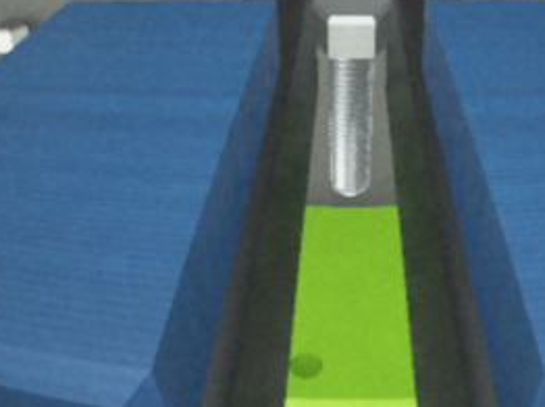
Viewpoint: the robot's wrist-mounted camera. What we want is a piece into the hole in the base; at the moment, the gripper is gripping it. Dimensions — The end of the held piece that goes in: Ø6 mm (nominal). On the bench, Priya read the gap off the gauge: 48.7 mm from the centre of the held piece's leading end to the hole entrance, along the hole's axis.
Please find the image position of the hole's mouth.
(306,365)

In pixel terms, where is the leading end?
(350,181)

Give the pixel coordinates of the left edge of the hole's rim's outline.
(289,365)

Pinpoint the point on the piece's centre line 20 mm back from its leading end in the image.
(351,82)

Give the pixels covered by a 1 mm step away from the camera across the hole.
3.8

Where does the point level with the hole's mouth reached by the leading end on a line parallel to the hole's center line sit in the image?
(350,360)

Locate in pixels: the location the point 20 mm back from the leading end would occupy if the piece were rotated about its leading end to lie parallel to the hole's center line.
(349,67)

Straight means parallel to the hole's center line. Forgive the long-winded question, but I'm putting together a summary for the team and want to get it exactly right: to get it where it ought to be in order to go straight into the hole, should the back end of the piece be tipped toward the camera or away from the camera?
Away

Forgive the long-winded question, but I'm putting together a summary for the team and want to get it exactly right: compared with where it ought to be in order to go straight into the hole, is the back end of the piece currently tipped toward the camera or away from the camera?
Toward
